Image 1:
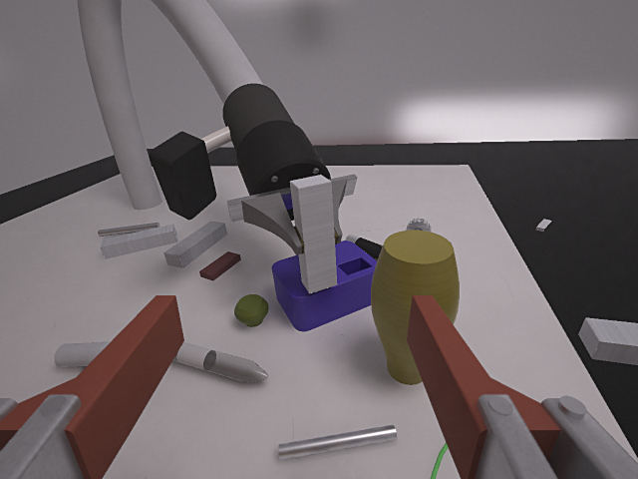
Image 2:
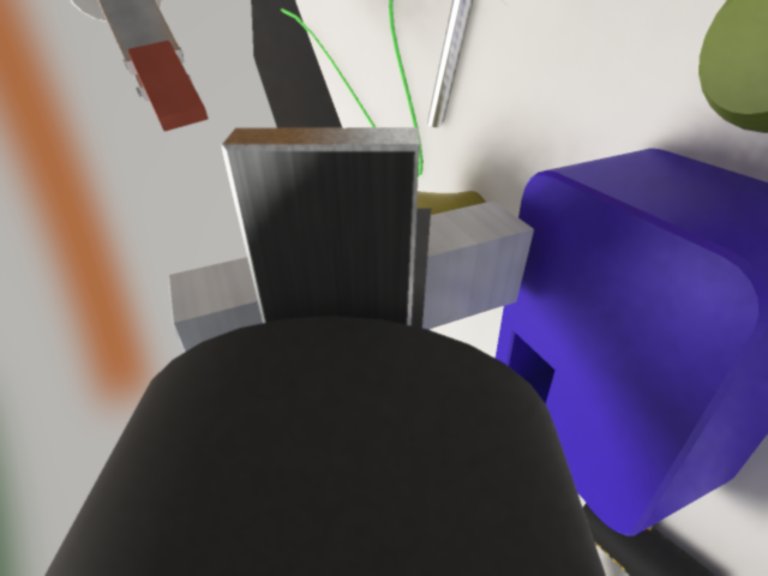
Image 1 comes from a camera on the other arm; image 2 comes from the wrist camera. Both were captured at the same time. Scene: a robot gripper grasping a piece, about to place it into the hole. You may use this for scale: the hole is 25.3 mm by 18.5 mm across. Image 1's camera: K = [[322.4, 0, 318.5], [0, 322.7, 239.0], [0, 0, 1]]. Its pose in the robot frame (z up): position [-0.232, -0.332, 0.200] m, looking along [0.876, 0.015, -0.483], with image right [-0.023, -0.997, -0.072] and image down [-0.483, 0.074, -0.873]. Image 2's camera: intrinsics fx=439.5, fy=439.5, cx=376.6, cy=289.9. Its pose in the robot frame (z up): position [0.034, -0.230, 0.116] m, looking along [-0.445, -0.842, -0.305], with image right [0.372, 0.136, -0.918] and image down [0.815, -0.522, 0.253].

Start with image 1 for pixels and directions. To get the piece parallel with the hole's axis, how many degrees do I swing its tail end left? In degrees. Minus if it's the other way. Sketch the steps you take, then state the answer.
Leading end at [319, 283]
50 mm back along its center line: [314, 229]
If it were straight, that would be at [314, 229]
The difference has a component of 0.0 px left
At about 1.34 px/mm, that's 0.0 / 1.34 = 0.0 mm
Its tail end leans asin(0.0 / 50) = 0° that way
Answer: 0

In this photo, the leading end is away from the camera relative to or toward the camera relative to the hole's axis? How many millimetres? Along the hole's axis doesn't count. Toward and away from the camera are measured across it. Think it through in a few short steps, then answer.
Image 1: leading end at [319, 283], hole at [354, 265]
Image 2: leading end at [506, 251], hole at [525, 379]
Let g be the gap along the axis, d the offset away from image 1's camera, and s the offset to the right in image 1
s ≈ -31.0 mm
In image 1 it looks -14.7 mm out along the axis: 0.83 g + 0.55 d + 0.04 s = -14.7
In image 2 it looks -34.7 mm across the axis (down is positive): 0.99 d + 0.13 s = -34.7
Solving: g = 4.3 mm, d = -31.0 mm
Answer: Toward, 31.0 mm

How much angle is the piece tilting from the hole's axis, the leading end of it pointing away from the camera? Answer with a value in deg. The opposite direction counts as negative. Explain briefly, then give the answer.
Leading end at [319, 283]
50 mm back along its center line: [314, 229]
If it were straight, that would be at [314, 229]
The difference has a component of 0.0 px toward the camera
At about 0.62 px/mm, that's 0.0 / 0.62 = 0.0 mm
Its tail end leans asin(0.0 / 50) = 0° that way
Answer: 0

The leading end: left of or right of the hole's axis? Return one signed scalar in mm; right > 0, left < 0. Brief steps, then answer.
Leading end at [319, 283], hole at [354, 265]
Gap along the axis ≈ 4.4 mm
Pushed straight in, it lands at [319, 288]
Its miss has a component of 35.8 px left
Scale that way ≈ 1.15 px/mm
Offset = 35.8 / 1.15 = 31.1 mm
Answer: -31.1
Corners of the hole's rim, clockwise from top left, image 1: [337, 264], [360, 256], [371, 266], [347, 274]
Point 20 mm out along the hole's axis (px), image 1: [354, 246]
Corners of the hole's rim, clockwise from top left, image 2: [513, 332], [553, 370], [537, 425], [503, 386]
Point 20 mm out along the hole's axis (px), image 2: [472, 399]
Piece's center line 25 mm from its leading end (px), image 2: [430, 272]
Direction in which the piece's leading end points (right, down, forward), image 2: [0.92, -0.25, 0.30]
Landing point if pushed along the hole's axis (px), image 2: [519, 248]
